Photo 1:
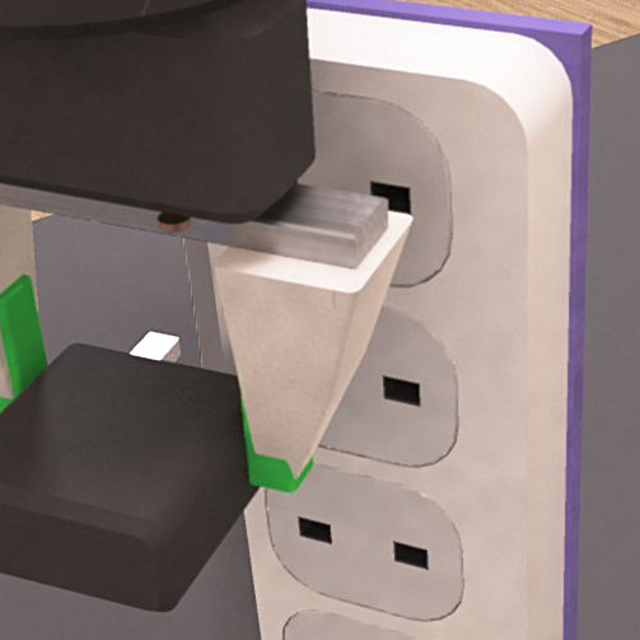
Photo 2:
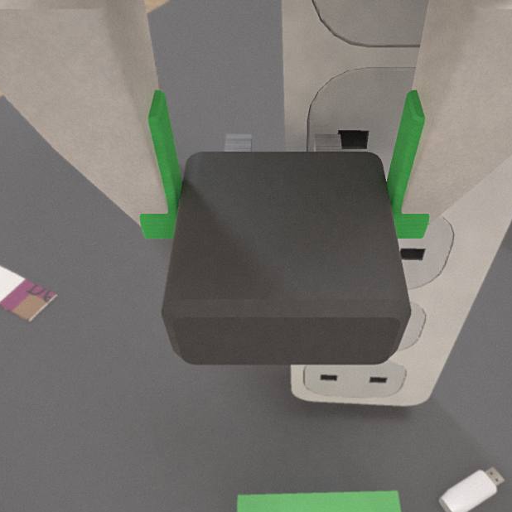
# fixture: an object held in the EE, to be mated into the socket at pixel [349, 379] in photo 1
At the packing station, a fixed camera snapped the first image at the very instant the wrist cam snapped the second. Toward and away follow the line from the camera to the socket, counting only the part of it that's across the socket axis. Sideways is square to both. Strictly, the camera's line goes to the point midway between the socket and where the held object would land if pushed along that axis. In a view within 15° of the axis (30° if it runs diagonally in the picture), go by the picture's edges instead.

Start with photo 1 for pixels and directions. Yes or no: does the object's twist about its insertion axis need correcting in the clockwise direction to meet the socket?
No
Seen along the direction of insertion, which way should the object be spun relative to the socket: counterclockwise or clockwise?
It should be spun counterclockwise.
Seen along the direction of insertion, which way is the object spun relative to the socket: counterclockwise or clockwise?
It's spun clockwise.
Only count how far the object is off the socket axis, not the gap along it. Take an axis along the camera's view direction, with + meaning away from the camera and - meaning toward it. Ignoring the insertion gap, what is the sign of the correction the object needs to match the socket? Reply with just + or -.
-
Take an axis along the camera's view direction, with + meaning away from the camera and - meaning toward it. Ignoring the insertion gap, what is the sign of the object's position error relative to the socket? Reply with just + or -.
+
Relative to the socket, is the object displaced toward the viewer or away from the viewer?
Away from the viewer
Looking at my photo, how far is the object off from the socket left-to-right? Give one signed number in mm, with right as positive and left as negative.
-22 mm
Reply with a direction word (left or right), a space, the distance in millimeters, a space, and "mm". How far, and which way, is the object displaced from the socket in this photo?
left 22 mm
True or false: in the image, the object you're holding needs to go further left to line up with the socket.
False
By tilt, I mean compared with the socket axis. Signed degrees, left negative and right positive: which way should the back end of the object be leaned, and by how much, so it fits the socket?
-4°
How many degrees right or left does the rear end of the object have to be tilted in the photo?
4° left.
